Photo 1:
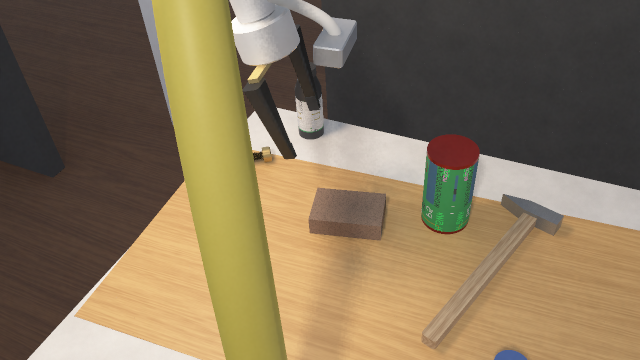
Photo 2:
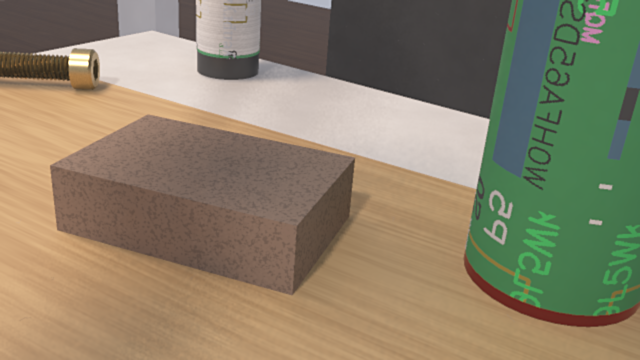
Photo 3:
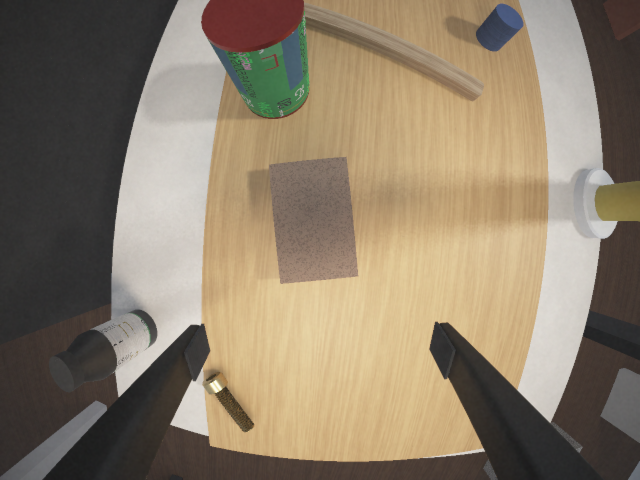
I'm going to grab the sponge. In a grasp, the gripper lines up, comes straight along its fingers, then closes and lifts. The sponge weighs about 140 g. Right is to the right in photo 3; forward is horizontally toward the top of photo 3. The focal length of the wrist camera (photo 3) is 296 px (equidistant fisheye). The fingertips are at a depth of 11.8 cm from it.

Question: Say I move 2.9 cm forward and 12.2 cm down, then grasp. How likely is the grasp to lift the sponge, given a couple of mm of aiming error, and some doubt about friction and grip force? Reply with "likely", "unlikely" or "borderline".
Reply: borderline
